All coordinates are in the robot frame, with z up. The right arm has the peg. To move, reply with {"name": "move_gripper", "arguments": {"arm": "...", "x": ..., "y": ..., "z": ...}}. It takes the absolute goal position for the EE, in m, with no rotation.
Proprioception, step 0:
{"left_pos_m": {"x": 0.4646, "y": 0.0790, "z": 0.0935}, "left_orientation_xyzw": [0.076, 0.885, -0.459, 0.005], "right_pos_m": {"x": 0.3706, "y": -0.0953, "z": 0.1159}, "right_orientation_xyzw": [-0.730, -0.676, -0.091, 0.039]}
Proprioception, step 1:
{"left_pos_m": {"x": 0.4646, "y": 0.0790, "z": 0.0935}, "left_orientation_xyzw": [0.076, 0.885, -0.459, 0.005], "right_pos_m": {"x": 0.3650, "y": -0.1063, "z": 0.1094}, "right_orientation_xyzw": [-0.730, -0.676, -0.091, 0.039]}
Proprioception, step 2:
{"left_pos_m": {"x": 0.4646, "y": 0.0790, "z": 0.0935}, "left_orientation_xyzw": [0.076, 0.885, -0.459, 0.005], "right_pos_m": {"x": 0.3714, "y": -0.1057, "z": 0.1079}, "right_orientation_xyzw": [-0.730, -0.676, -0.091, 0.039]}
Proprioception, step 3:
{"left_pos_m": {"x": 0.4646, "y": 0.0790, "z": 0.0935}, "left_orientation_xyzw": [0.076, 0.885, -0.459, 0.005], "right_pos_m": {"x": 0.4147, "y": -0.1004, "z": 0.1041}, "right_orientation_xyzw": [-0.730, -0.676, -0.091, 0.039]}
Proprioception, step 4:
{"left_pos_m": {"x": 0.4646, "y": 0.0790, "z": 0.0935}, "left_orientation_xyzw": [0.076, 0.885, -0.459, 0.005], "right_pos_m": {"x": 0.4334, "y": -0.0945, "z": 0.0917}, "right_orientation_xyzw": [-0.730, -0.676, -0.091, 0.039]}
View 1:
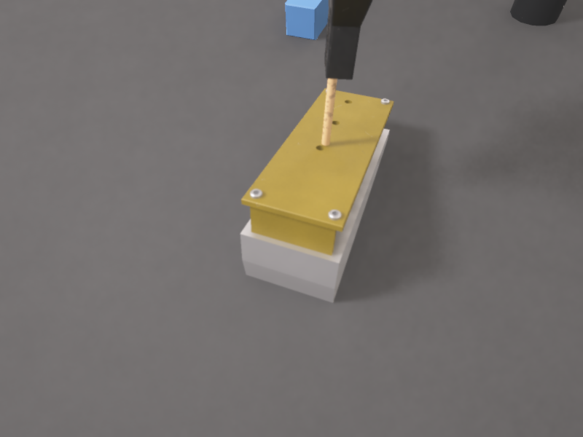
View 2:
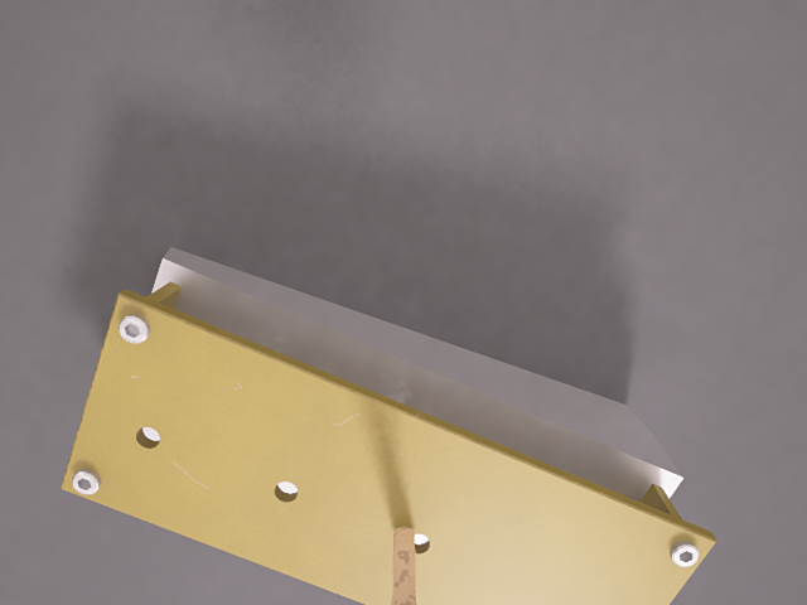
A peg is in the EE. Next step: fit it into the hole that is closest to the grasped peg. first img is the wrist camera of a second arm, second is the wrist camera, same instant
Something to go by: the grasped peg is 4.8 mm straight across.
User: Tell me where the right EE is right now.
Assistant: {"x": 0.4334, "y": -0.0945, "z": 0.0917}
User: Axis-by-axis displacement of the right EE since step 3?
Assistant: {"x": 0.0187, "y": 0.0059, "z": -0.0124}
